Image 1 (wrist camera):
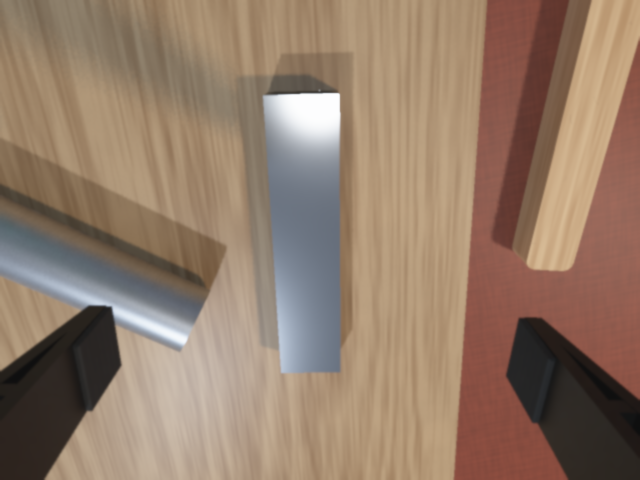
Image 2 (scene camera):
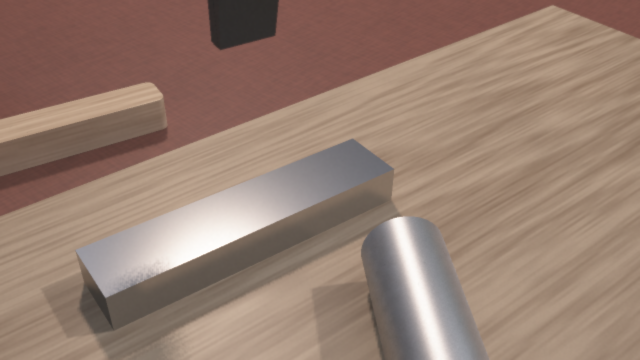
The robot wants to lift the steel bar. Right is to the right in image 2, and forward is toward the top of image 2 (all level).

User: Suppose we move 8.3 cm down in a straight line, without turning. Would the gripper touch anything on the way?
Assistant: No
